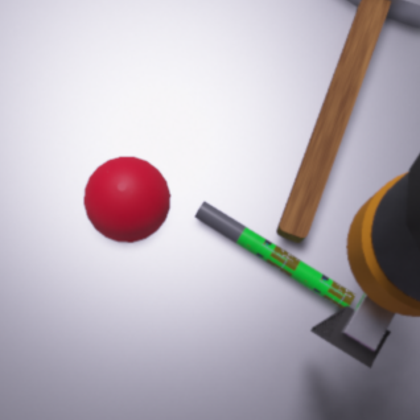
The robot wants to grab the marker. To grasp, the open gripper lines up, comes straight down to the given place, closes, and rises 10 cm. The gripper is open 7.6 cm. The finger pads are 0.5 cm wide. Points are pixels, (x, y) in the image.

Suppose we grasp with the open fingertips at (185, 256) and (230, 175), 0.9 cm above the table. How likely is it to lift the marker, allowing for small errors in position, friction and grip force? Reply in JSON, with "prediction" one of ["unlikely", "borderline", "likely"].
{"prediction": "borderline"}
